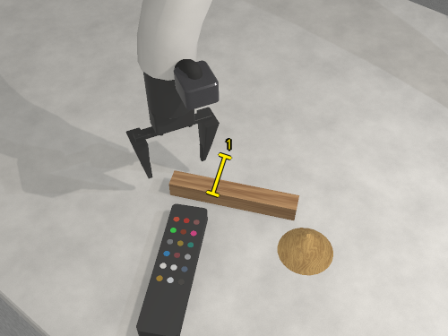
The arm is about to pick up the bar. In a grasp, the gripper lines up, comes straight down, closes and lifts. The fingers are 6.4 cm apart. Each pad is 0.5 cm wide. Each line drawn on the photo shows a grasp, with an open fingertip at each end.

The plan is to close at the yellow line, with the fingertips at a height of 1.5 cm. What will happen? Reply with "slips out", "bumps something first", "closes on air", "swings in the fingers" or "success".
bumps something first
